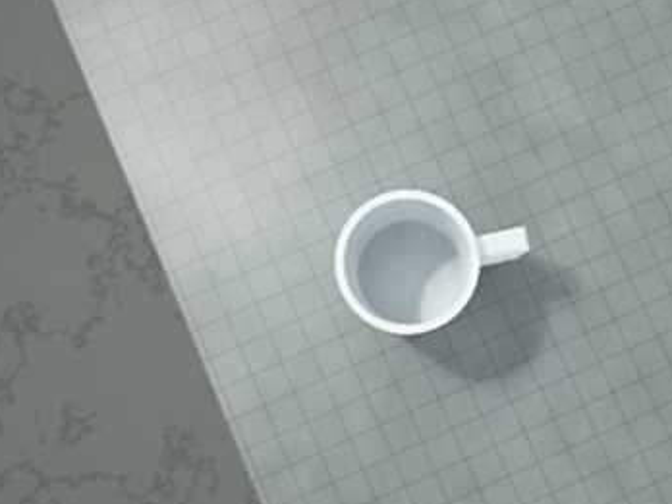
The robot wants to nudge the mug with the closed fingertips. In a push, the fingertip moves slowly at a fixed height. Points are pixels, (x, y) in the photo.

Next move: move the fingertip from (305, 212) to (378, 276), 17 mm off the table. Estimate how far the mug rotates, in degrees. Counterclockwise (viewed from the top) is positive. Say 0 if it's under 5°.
16
